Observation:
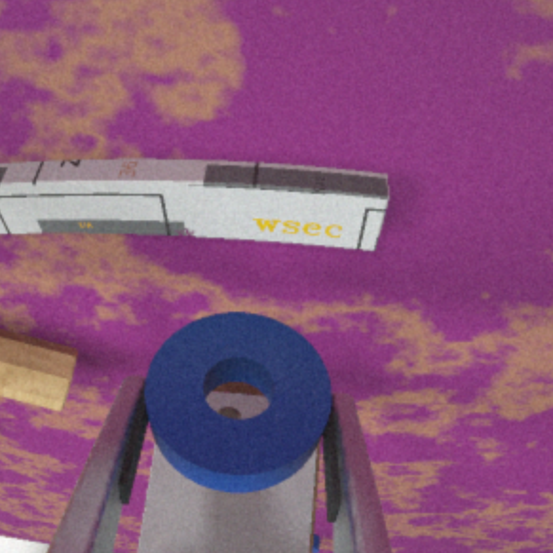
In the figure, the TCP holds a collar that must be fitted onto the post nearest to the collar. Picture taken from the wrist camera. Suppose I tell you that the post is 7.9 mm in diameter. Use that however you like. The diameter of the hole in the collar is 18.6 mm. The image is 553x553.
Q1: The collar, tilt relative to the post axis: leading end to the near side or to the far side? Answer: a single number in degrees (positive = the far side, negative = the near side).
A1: -4
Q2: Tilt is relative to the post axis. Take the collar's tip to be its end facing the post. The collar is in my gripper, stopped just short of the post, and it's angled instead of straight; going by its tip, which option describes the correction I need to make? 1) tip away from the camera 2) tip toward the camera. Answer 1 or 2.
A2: 1
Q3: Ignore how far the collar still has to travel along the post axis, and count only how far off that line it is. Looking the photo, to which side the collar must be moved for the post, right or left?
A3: Left
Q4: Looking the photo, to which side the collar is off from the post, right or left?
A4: Right
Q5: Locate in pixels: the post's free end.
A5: (227, 417)
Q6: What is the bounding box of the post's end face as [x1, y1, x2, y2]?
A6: [218, 408, 237, 426]
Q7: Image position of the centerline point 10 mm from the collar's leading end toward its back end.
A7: (238, 392)
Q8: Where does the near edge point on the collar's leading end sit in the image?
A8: (245, 492)
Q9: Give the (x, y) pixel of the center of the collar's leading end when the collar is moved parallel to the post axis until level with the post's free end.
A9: (237, 417)
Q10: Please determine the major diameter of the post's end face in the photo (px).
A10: 20
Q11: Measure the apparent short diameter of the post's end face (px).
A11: 18
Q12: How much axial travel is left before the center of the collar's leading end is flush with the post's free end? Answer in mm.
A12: 5.4 mm
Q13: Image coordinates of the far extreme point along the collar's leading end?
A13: (229, 338)
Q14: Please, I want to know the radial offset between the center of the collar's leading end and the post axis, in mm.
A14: 2.8
